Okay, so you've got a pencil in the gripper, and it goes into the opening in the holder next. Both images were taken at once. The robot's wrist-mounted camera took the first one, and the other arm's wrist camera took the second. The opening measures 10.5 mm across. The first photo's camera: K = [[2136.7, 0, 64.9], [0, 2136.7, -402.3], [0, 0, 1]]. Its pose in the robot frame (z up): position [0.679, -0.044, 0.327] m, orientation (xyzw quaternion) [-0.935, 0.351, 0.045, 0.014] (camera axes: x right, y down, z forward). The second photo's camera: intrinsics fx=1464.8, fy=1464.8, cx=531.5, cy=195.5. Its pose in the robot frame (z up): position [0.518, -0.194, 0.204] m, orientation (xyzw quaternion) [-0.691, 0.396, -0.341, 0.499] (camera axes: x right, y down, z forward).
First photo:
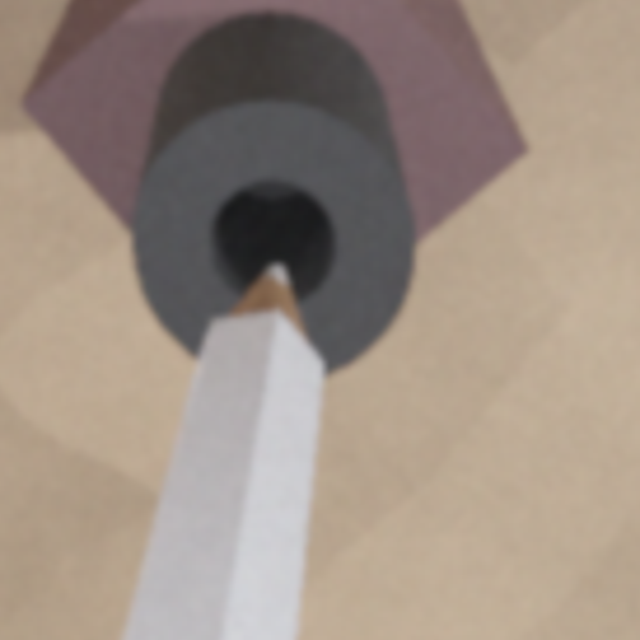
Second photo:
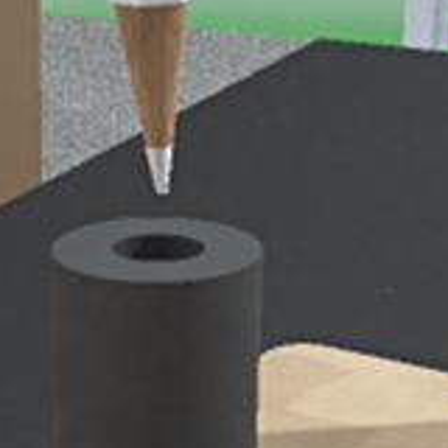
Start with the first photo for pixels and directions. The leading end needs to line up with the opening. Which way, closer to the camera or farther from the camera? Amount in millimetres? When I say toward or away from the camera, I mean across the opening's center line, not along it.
0 mm

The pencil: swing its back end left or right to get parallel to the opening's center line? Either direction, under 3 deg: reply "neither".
Right

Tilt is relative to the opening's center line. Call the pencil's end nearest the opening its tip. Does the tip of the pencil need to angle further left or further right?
Further left

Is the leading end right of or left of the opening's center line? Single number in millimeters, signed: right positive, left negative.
0

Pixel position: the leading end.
(276, 271)

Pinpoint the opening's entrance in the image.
(272, 243)

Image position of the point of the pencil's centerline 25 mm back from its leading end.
(254, 388)

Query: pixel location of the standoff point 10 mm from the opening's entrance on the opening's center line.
(273, 282)

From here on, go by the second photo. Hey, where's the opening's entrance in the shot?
(158, 247)

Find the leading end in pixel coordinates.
(161, 192)

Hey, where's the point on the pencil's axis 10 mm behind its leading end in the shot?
(156, 107)

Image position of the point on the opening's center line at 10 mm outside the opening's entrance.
(159, 164)

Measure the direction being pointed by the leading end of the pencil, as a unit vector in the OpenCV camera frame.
[-0.02, 0.96, 0.30]

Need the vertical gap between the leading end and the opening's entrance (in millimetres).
7

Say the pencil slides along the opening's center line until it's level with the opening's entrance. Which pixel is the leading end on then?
(161, 248)

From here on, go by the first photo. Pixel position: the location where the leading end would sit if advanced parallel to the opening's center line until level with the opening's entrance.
(275, 245)

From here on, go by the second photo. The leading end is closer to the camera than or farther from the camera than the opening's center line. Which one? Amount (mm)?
0 mm
